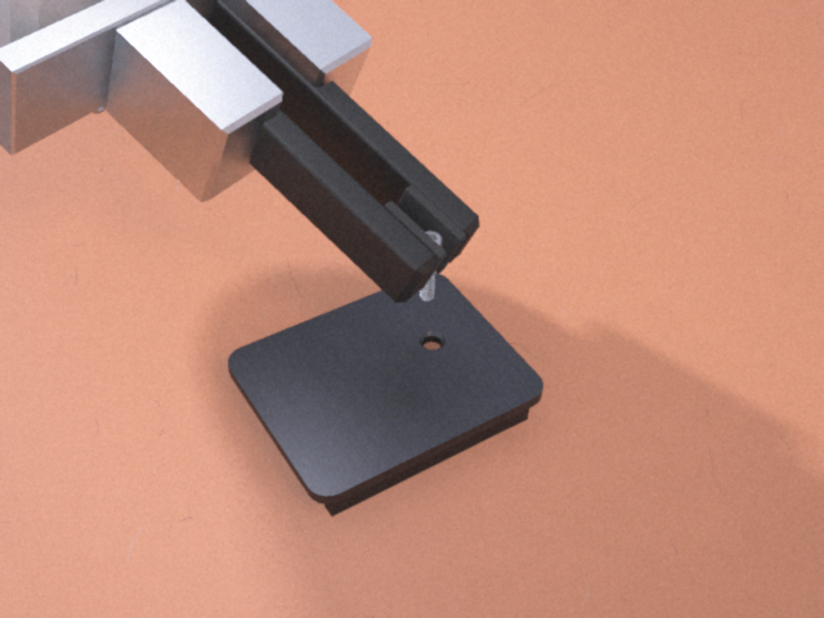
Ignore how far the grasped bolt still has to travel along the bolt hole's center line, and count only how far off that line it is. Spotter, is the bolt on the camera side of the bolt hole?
No
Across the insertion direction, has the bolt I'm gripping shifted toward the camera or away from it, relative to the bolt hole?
It has shifted away from the camera.
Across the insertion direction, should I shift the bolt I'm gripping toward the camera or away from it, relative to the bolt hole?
I should shift it toward the camera.
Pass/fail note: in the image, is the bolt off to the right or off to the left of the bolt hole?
Off to the left
